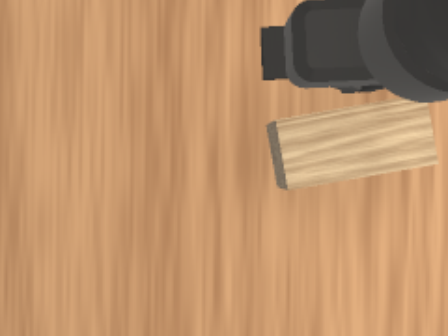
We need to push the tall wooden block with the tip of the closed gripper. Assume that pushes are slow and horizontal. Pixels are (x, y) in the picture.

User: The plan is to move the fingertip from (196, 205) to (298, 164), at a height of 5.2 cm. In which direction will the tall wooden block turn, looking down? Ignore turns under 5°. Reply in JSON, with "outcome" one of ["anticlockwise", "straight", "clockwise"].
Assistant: {"outcome": "straight"}

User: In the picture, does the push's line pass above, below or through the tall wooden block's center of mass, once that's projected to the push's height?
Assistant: Through it

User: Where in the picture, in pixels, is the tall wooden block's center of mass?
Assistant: (346, 143)

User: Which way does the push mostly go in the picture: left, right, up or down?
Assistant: right
